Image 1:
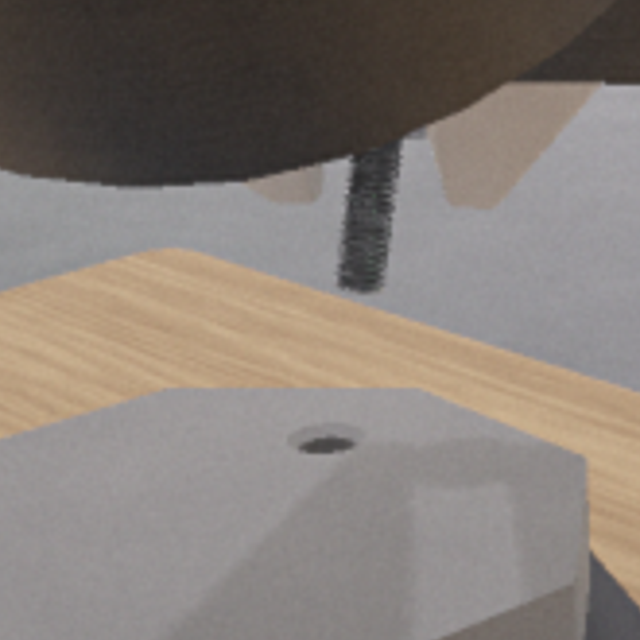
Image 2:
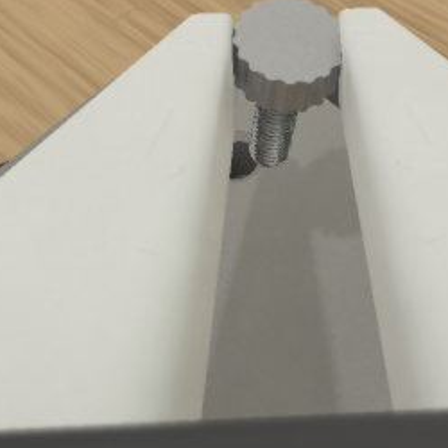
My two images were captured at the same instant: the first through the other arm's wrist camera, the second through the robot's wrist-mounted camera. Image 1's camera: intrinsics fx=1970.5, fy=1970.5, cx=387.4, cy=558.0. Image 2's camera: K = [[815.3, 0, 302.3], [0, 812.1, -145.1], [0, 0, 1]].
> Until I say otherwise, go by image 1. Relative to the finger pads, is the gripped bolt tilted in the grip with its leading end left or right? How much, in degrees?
8° left

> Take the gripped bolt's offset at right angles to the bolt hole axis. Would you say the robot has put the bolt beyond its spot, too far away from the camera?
No

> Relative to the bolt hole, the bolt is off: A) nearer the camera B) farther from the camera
A

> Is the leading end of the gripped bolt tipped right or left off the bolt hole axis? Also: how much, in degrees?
11° left

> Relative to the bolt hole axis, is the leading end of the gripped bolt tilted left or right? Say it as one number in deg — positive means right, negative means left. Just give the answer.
-11

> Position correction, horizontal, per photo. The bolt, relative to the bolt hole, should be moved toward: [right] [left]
Left

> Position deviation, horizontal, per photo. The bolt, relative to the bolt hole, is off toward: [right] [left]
Right
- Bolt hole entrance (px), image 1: (326,438)
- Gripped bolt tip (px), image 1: (358,286)
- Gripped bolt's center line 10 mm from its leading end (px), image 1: (370,200)
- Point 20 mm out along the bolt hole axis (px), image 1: (315,283)
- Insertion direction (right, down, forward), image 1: [0.05, 0.90, 0.43]
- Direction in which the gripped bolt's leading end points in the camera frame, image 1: [-0.13, 0.90, 0.41]
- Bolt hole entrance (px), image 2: (236,155)
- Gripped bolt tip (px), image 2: (269,150)
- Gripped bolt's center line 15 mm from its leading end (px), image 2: (281,84)
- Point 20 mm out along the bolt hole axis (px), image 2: (224,88)
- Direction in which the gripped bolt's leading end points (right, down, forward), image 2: [-0.13, 0.80, 0.59]
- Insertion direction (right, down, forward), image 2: [0.05, 0.77, 0.63]
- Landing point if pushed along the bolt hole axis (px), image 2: (280,229)
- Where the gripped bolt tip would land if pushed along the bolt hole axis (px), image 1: (370,482)

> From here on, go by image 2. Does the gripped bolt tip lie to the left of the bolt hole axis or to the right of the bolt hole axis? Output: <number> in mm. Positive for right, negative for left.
5.1
